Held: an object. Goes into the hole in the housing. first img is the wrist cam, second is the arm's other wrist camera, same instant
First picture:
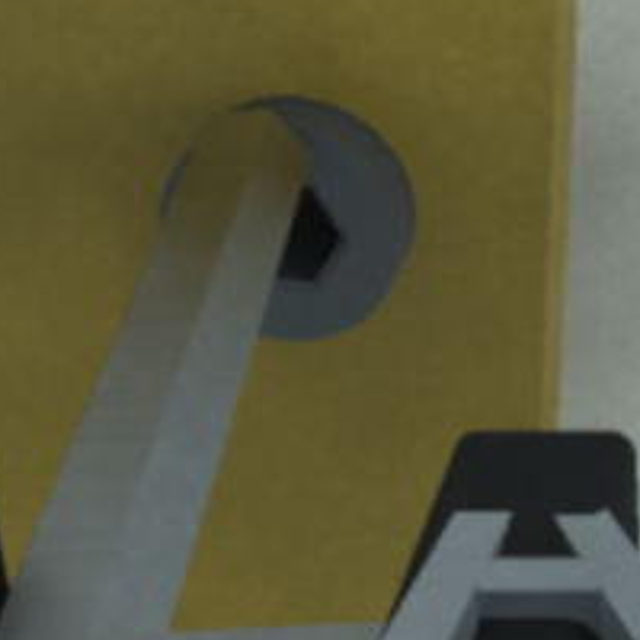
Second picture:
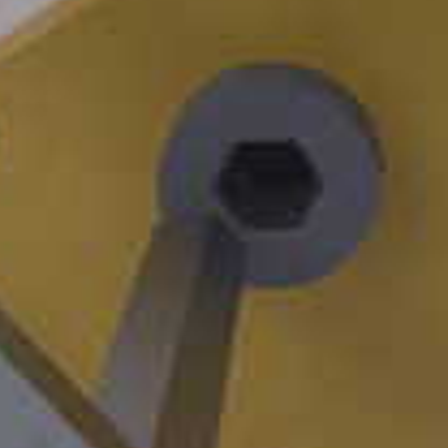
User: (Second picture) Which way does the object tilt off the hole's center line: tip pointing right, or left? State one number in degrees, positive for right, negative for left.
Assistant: -1
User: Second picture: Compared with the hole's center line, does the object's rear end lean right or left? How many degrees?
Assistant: right, 1 degree
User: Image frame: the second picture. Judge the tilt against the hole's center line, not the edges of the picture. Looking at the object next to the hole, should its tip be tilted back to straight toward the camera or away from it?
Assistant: Its tip should be tilted back toward the camera.
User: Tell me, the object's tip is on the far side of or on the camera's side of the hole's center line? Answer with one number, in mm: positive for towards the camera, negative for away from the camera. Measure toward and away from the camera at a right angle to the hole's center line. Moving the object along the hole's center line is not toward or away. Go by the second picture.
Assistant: -6
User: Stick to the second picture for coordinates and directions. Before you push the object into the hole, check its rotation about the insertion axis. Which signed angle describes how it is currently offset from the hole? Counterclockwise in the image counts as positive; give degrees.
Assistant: +6°
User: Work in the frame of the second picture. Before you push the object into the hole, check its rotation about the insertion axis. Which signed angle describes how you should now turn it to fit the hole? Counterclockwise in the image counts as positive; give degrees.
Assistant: -6°
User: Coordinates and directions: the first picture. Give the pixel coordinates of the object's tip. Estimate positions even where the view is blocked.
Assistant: [251, 152]
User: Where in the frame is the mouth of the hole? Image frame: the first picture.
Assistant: [280, 236]
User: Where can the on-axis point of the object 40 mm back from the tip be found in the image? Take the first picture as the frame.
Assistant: [107, 555]
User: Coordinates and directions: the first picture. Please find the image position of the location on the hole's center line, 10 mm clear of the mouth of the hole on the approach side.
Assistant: [240, 298]
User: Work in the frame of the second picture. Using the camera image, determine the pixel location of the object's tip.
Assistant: [193, 260]
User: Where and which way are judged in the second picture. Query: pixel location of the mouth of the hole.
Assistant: [268, 189]
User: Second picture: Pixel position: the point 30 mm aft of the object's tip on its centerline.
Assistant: [156, 398]
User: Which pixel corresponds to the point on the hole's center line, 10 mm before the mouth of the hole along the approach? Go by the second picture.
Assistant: [255, 242]
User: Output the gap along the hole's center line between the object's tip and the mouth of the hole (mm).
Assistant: 2 mm
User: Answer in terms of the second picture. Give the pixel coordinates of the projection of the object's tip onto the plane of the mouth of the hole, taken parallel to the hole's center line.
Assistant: [198, 246]
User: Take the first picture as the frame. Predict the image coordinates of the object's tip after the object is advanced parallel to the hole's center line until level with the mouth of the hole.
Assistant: [261, 139]
